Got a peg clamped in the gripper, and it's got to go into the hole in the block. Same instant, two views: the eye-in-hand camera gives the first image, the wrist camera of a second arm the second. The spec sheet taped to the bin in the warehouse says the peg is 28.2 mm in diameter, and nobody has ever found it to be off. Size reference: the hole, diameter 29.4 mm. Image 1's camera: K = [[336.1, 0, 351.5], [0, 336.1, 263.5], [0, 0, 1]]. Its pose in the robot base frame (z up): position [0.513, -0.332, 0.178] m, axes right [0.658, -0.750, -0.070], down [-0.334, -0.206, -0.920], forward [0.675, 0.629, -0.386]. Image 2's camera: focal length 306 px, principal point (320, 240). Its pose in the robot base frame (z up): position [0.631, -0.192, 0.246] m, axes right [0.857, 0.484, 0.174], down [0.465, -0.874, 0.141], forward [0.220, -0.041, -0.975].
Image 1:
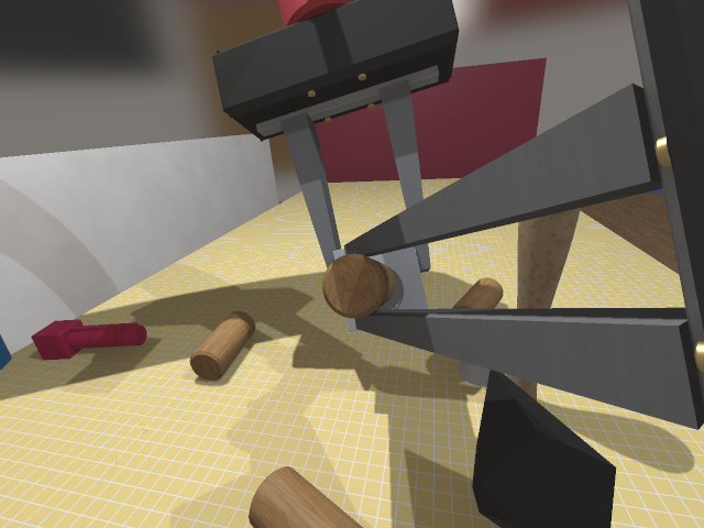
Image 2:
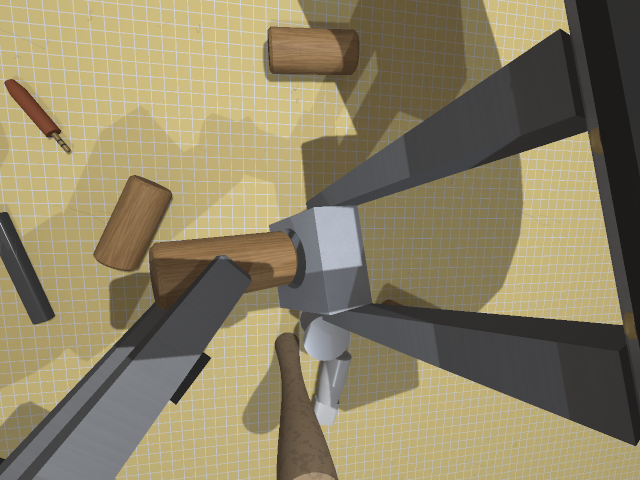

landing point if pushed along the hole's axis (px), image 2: (294, 256)
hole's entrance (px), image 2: (290, 258)
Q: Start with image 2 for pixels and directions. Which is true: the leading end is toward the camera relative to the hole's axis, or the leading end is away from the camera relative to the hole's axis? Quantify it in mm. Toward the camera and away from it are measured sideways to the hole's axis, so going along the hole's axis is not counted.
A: toward, 4.9 mm
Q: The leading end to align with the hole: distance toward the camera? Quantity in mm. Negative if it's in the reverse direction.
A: -4.9
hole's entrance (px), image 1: (376, 291)
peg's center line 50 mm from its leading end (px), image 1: (357, 285)
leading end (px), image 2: (285, 257)
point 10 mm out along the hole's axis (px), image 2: (273, 261)
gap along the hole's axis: 5.0 mm
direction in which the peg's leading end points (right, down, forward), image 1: [0.20, 0.04, 0.98]
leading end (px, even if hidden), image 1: (372, 284)
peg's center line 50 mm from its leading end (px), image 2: (184, 272)
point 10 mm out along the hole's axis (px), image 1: (374, 292)
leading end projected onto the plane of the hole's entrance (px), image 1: (373, 283)
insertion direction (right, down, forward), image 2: [0.83, -0.10, 0.55]
